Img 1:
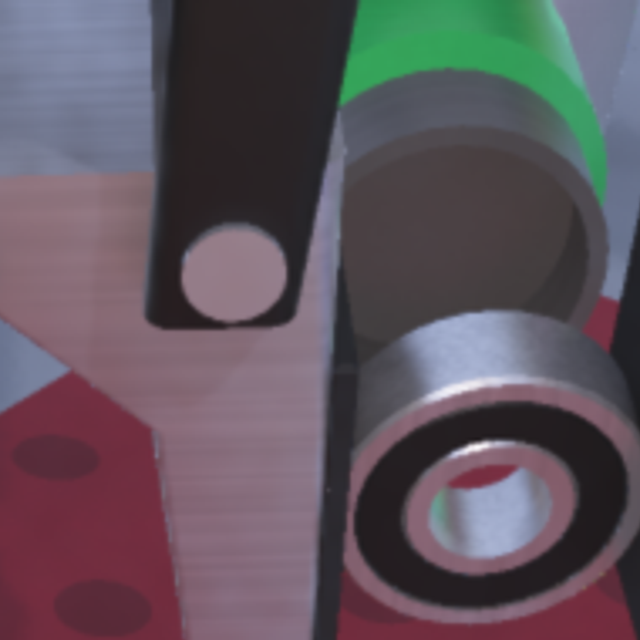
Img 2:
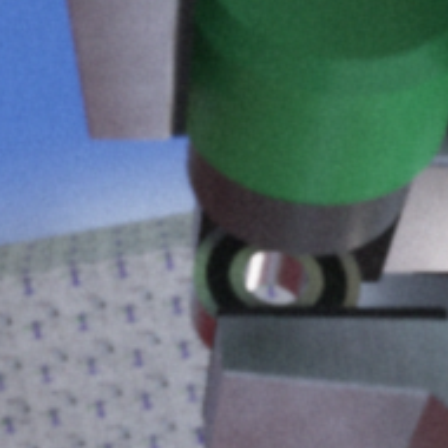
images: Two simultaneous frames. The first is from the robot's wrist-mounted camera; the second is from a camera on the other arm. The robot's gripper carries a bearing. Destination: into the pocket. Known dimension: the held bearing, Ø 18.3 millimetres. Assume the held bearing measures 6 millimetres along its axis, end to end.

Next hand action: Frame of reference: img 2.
It's lined up and straight, so push it straight in.
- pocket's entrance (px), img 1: (442,279)
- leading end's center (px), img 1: (475,443)
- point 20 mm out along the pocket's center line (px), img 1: (483,473)
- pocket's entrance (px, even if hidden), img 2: (295,168)
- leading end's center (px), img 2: (276,277)
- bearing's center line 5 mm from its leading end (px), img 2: (270,303)
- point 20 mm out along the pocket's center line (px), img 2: (270,288)
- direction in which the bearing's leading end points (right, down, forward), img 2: [0.02, -0.64, -0.76]
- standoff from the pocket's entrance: 17.6 mm
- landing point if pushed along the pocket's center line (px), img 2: (298,169)
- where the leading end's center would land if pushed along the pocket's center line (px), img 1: (440,275)
